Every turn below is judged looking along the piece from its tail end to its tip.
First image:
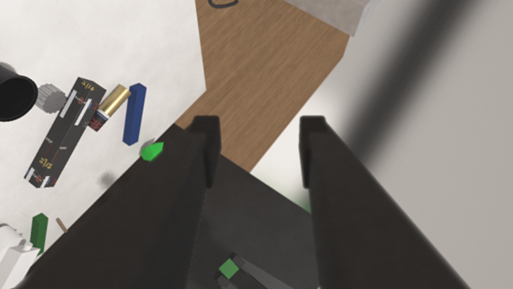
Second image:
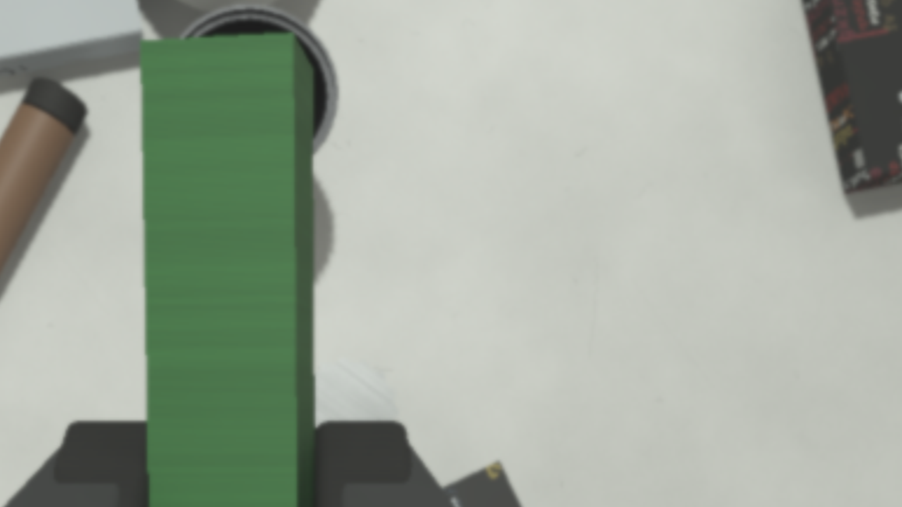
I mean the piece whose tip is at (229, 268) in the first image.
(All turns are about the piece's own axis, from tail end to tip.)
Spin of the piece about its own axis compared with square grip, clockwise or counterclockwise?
Counterclockwise
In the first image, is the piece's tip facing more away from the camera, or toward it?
Toward
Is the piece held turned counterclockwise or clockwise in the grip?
Counterclockwise
